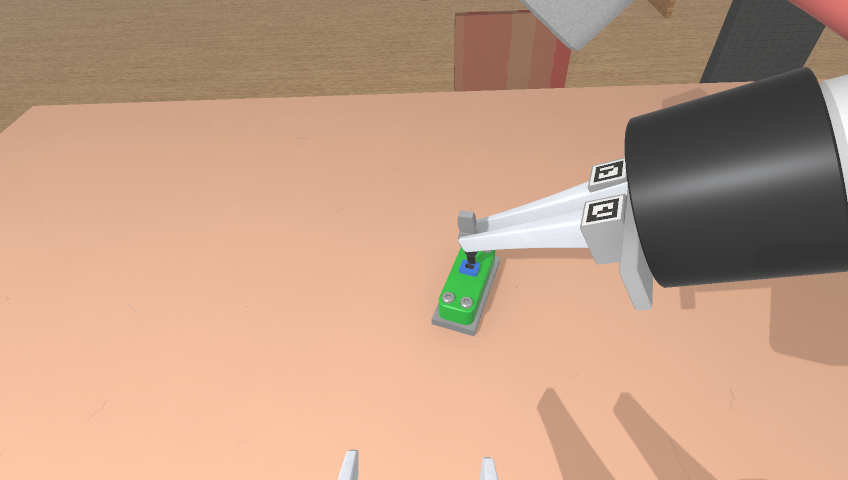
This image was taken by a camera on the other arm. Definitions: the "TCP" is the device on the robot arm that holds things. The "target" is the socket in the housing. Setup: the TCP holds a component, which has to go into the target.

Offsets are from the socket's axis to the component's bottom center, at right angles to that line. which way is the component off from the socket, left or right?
right
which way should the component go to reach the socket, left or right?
left
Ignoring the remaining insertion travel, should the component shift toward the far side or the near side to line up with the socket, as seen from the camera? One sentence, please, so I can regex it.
It should shift toward the near side.
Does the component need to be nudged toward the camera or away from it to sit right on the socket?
Toward it
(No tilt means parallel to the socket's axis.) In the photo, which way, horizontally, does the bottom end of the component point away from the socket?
Right
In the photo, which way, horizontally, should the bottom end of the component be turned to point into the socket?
Left
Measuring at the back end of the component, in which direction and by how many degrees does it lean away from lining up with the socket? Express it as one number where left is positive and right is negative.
+4.1°
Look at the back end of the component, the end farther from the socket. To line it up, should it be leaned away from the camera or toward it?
Away
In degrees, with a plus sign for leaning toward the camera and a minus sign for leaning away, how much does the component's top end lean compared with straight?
+18.3°
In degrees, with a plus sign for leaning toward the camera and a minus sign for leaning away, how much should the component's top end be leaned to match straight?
-18.3°
